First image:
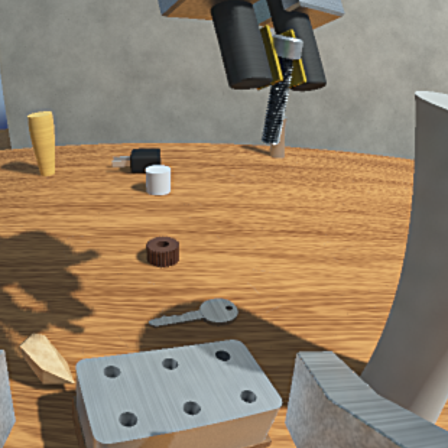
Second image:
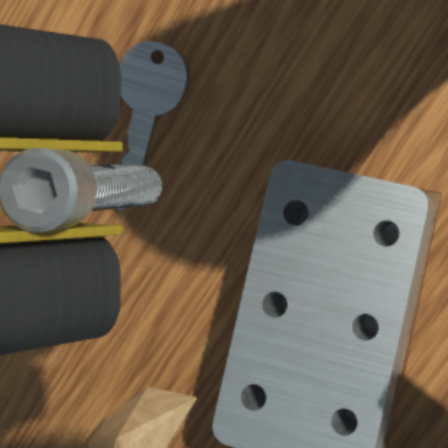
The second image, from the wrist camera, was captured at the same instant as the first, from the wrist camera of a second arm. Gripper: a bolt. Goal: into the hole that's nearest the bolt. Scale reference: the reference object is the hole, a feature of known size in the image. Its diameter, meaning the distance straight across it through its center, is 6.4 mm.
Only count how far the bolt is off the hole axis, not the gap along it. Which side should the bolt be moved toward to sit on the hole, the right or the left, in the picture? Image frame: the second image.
right
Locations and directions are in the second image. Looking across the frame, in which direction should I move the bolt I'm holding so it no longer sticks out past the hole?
To the right.
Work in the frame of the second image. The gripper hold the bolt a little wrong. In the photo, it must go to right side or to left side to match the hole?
Right side
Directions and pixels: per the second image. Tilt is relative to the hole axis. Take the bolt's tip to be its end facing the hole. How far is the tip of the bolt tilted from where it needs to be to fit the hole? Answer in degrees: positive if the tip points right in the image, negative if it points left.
-3°
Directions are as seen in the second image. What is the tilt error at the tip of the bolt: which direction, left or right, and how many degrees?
Left, 3°
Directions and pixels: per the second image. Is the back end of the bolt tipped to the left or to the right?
right
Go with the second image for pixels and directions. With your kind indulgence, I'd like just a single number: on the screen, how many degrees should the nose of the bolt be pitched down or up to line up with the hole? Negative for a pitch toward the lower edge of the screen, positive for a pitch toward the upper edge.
-5°
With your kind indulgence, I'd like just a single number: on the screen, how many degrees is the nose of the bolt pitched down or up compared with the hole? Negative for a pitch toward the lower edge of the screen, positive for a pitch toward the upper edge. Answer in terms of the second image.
+5°
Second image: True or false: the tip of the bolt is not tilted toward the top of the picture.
False
